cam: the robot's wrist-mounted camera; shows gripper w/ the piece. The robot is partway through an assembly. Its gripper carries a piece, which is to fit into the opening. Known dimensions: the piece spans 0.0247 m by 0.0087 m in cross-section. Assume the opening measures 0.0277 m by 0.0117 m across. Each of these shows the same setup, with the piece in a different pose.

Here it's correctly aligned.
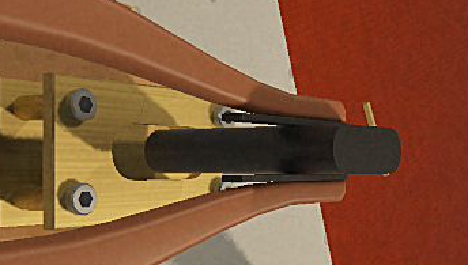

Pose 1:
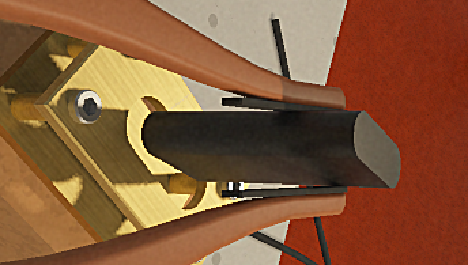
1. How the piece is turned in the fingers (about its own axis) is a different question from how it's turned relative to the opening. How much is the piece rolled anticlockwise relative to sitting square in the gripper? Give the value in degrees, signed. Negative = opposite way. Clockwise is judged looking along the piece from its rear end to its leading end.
-18.6
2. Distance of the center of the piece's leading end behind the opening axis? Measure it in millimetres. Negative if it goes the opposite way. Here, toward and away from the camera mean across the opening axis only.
1
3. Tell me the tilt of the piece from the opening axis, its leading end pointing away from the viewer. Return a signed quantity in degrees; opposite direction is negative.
-6.2
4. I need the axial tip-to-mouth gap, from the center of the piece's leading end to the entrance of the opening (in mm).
1 mm

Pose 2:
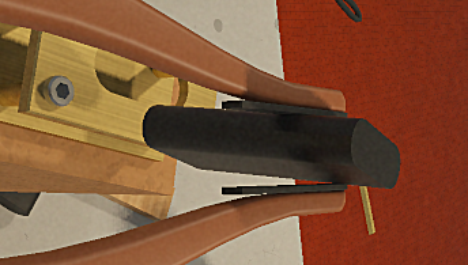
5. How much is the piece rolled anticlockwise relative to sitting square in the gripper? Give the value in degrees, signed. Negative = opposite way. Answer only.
-14.5
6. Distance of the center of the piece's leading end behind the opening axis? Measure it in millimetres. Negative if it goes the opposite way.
-9
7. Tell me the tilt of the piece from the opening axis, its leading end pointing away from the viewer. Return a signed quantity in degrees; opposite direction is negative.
-6.4
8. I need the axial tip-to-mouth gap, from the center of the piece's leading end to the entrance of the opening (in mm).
18 mm

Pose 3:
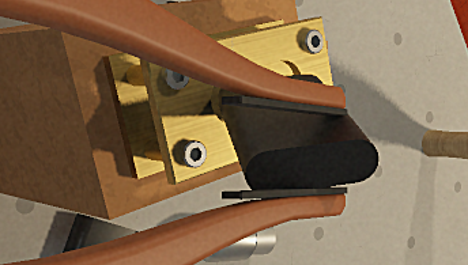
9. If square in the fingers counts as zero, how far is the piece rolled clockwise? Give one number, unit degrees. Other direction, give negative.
-8.3
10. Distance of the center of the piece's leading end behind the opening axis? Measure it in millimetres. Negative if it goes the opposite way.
-2
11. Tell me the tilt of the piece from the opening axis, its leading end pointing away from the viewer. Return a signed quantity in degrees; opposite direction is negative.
28.6
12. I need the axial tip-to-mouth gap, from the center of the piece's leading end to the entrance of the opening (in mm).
7 mm

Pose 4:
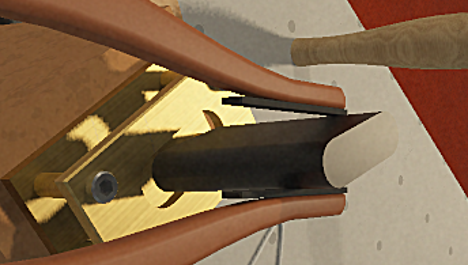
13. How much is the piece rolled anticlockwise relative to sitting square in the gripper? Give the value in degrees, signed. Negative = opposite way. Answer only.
20.1
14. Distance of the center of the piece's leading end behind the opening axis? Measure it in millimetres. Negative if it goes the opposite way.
0
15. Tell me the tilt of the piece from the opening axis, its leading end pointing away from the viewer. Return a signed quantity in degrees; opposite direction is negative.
4.3
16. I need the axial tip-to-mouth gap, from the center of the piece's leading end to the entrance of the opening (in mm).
3 mm
